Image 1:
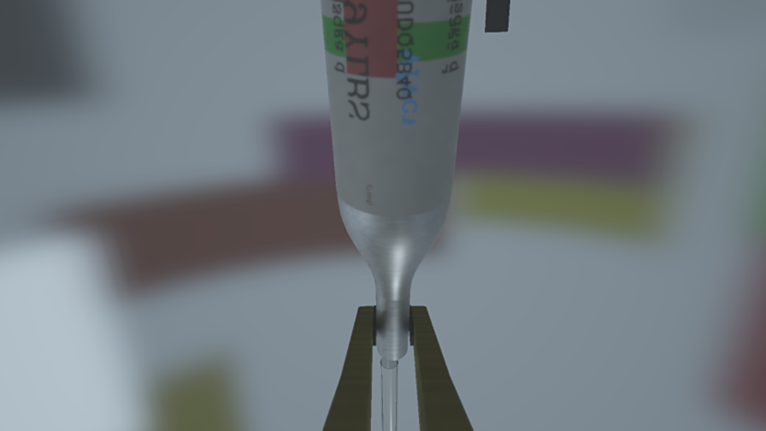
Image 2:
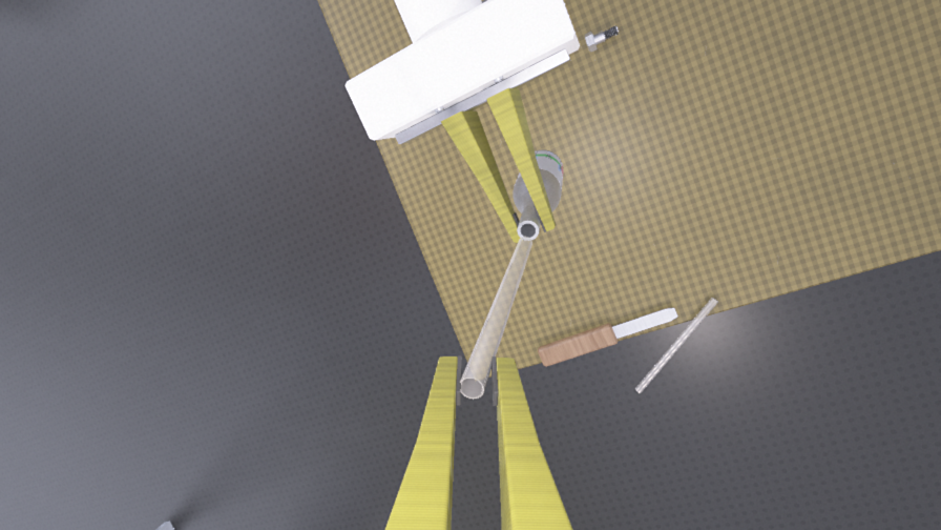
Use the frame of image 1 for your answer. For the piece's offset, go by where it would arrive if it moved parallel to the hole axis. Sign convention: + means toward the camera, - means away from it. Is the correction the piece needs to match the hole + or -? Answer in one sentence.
The correction is +.

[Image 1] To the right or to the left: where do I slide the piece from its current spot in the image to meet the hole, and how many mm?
To the right, 1.2 mm

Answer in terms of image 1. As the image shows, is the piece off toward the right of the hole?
No

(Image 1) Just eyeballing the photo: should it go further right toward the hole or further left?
It should go further right.

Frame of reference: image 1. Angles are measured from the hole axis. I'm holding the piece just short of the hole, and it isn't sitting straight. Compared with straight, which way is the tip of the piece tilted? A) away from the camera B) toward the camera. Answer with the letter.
A

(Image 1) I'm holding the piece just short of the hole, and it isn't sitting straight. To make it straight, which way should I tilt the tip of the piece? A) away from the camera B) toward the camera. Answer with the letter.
B
